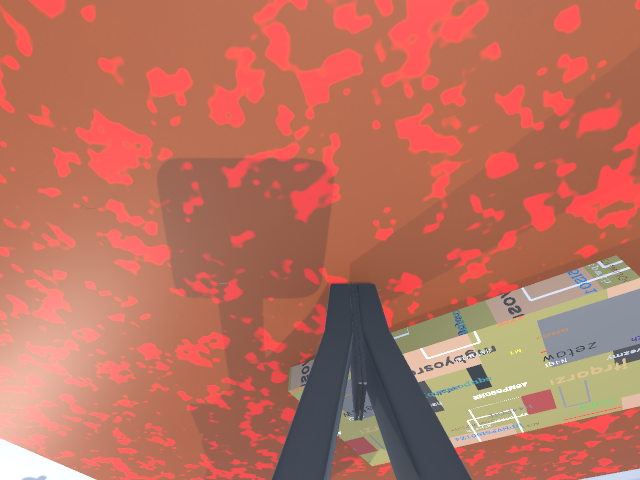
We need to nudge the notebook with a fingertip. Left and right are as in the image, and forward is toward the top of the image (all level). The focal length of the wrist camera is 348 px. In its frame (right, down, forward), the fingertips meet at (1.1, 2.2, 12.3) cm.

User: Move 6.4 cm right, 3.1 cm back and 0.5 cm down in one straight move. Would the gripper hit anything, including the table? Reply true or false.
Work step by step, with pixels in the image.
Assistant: Path of the gripper's tip: (351, 303) to (500, 346)
Height above the table: 0.4 cm to -0.1 cm
After 1.8 cm, a finger hits the notebook at (417, 349).
Answer: true

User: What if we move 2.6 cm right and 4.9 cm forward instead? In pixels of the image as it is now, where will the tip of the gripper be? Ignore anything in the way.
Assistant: (455, 177)

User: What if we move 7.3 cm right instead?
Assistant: (557, 304)
